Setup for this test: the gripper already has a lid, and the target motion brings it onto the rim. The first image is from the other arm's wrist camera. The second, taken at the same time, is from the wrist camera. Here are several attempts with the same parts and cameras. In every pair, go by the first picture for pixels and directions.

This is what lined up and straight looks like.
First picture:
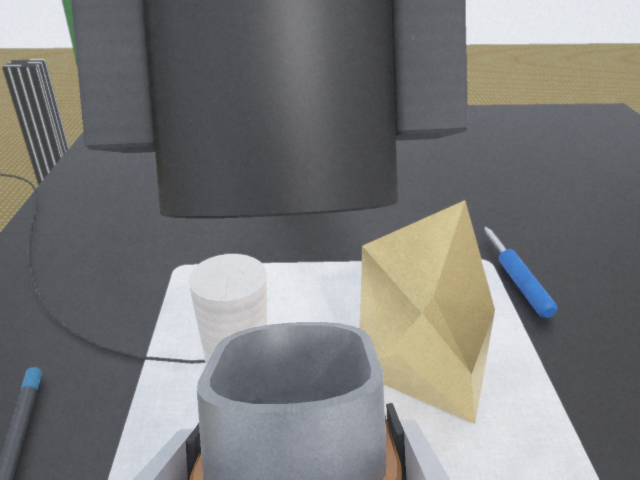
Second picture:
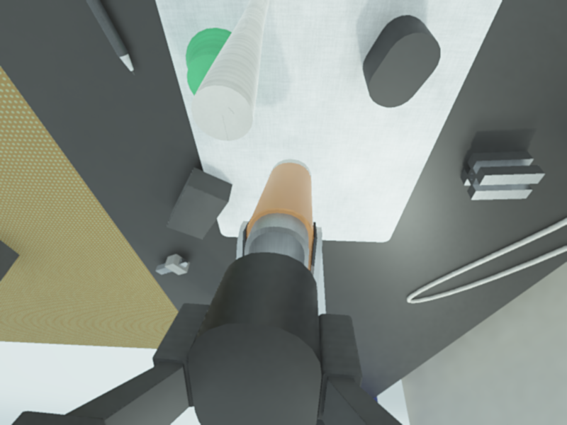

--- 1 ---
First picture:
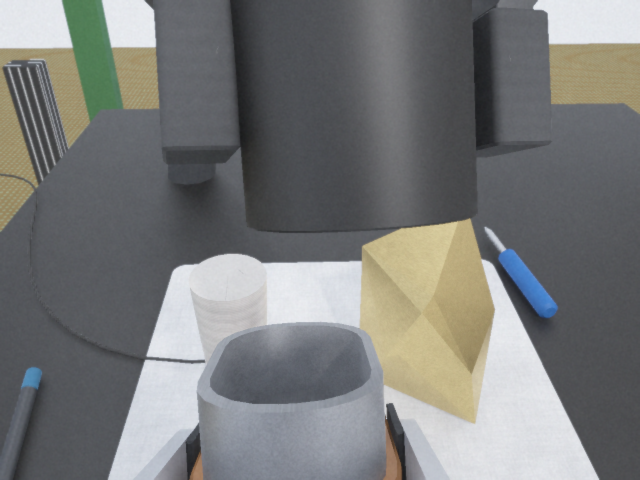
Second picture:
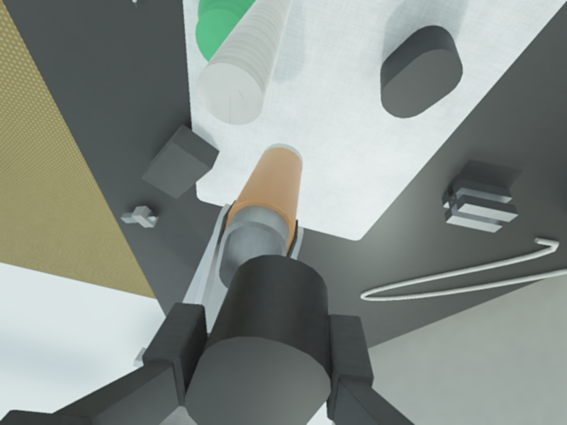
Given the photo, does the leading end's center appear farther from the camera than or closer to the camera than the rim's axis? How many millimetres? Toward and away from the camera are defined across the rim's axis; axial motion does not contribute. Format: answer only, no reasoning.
2.0 mm farther
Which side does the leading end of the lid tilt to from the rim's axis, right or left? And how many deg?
1 degree right
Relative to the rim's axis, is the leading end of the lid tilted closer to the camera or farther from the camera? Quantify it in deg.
0 degrees
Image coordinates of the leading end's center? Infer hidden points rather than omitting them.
(361, 213)
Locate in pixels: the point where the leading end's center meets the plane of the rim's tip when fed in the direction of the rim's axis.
(366, 349)
